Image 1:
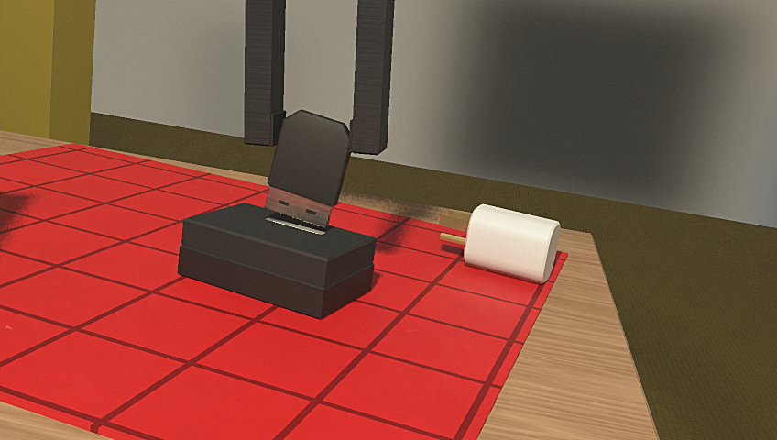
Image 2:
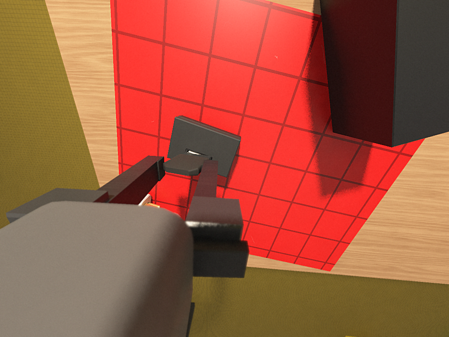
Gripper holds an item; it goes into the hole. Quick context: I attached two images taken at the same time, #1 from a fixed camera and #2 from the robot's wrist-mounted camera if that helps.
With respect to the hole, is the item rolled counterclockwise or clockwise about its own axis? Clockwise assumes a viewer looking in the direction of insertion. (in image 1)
Counterclockwise
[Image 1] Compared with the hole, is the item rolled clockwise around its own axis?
No
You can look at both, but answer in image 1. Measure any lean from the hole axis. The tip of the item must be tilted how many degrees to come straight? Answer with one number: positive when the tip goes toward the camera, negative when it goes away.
+2°
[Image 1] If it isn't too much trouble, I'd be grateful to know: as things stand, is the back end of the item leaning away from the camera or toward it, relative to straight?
Toward
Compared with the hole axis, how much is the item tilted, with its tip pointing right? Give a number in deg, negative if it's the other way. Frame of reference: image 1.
-8
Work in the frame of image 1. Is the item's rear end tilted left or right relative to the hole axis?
Right
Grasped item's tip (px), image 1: (296, 217)
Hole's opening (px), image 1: (294, 225)
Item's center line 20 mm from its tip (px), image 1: (306, 176)
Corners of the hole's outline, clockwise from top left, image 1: (264, 219), (269, 217), (326, 232), (321, 234)
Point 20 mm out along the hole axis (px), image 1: (299, 183)
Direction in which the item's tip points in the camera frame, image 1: [-0.27, 0.92, 0.27]
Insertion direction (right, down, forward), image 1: [-0.14, 0.96, 0.25]
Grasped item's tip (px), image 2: (197, 156)
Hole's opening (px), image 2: (198, 155)
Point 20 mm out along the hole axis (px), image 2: (194, 160)
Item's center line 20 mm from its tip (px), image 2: (190, 161)
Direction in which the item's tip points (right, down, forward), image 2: [0.19, -0.36, 0.91]
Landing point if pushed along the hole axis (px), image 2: (198, 155)
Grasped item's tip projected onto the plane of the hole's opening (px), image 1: (295, 225)
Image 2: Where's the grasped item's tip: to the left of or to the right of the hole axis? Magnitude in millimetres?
0 mm
